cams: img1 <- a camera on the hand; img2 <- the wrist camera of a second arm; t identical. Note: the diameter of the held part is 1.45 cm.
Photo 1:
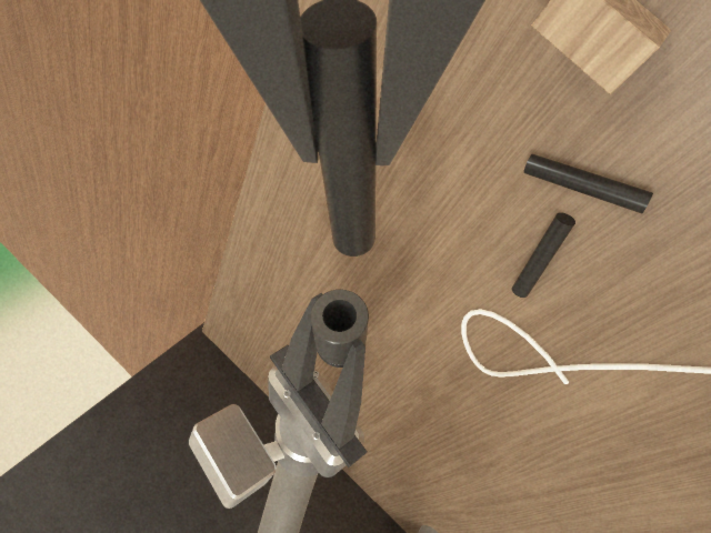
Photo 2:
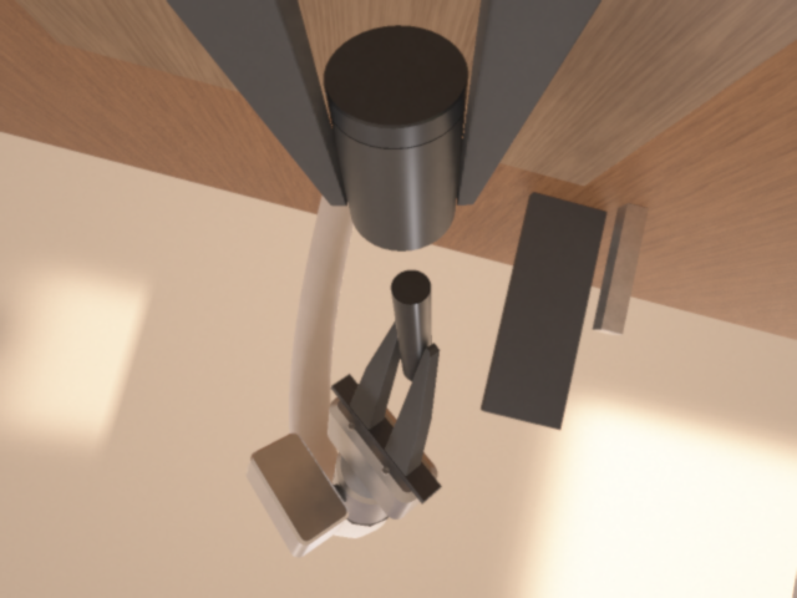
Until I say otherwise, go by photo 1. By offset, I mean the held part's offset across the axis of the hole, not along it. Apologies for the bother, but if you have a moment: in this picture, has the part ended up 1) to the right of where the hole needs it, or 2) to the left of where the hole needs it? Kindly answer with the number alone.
1
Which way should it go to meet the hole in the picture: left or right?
Left
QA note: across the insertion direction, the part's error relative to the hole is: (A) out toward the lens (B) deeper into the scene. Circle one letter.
B
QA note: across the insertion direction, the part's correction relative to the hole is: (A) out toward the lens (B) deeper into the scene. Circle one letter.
A
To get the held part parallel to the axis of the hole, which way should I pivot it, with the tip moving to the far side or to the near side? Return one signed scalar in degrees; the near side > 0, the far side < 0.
1
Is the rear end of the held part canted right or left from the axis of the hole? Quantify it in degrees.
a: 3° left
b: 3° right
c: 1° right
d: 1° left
a
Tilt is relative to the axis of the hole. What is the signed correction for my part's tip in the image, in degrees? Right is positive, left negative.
-3°
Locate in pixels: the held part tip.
(353,237)
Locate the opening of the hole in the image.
(339,315)
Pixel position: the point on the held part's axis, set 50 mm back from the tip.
(346,133)
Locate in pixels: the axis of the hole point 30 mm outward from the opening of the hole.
(338,287)
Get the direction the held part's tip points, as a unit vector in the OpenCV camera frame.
[0.04, 0.45, 0.89]
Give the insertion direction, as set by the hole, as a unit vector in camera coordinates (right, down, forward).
[-0.01, 0.46, 0.89]
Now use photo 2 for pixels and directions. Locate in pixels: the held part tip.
(410,286)
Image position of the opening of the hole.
(402,207)
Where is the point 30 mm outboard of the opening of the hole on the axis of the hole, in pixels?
(405,267)
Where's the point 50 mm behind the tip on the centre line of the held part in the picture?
(415,344)
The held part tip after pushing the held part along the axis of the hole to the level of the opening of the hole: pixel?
(406,180)
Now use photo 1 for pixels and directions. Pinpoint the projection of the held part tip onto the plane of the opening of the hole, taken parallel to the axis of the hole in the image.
(352,303)
